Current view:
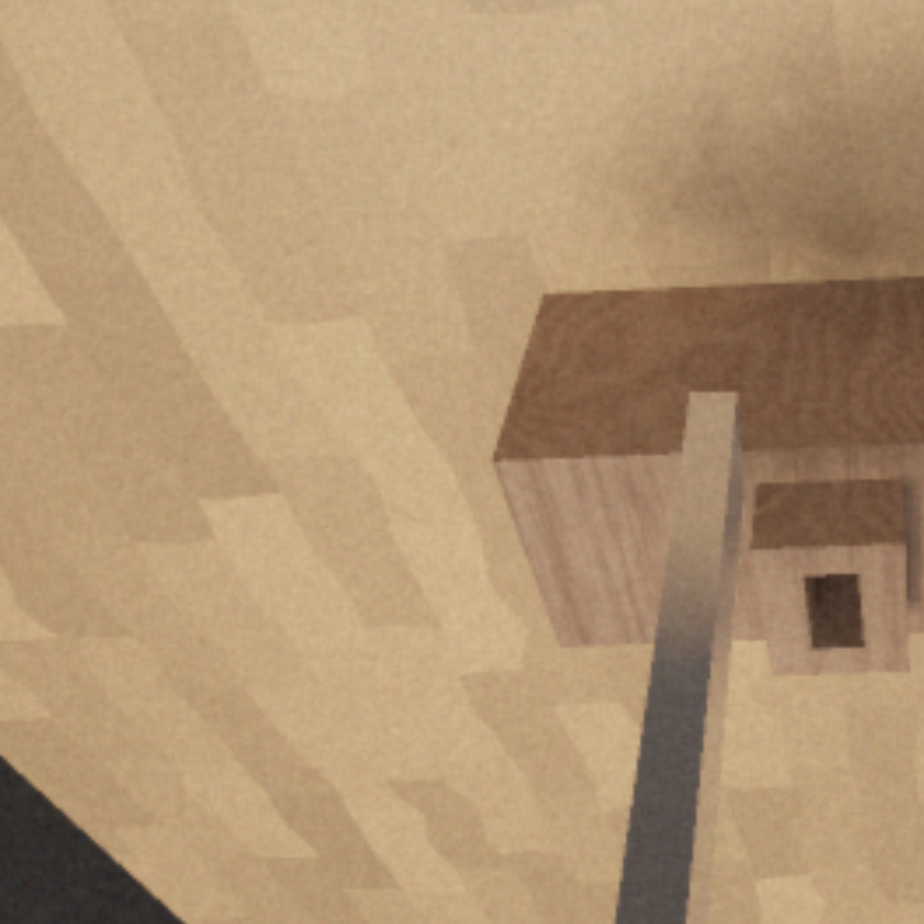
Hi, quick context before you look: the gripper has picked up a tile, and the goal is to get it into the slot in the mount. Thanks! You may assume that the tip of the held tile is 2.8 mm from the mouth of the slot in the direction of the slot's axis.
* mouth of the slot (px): (834, 614)
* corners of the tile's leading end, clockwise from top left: (690, 391), (737, 390), (744, 485), (700, 485)
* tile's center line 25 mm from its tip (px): (697, 626)
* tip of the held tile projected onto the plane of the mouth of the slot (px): (720, 422)
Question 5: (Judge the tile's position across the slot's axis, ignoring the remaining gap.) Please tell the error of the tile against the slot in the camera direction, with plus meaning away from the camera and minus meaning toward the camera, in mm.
-40.2 mm
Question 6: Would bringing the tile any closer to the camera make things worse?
Yes
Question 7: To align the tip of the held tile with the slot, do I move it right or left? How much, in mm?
16.2 mm right
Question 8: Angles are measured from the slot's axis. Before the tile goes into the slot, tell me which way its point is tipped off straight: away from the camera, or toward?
Away
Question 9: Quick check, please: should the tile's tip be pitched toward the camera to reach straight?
Yes
